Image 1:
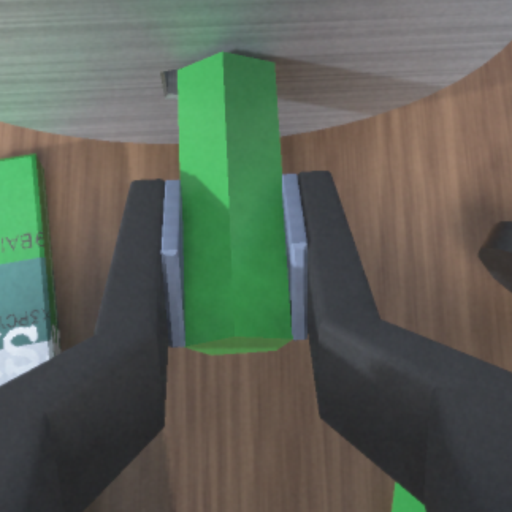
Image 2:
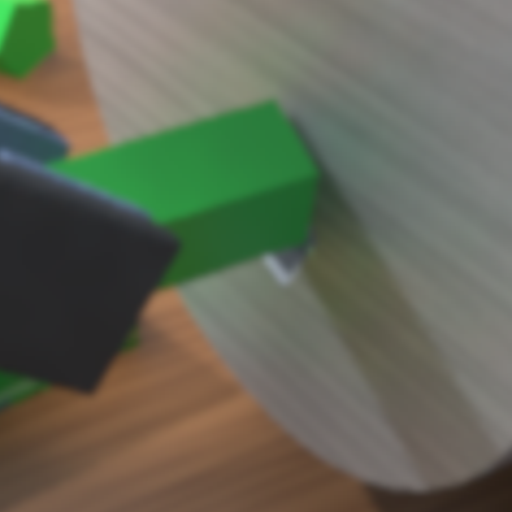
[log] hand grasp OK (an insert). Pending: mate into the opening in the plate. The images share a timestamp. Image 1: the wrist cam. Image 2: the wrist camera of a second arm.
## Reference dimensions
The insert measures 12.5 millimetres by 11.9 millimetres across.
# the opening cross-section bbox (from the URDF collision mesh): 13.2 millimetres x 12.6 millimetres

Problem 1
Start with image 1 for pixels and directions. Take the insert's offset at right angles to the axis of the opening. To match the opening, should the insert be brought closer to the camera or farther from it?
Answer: Farther
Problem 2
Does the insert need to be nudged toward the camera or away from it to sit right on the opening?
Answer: Away from it
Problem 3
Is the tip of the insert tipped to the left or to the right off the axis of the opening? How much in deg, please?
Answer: 0.0°
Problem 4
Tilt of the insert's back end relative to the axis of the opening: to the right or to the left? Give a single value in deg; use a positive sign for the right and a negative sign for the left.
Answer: 0.0
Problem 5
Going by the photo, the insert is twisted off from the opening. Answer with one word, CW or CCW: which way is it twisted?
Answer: CCW
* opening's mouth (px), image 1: [207, 83]
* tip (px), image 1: [227, 72]
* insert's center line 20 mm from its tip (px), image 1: [234, 222]
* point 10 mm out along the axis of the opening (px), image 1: [210, 153]
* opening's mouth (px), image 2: [269, 204]
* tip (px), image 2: [278, 170]
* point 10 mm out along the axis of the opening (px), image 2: [167, 237]
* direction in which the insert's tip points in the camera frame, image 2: [0.81, -0.38, 0.44]
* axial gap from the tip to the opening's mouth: 0.07 cm
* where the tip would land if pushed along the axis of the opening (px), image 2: [286, 167]
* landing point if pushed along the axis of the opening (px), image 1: [227, 67]
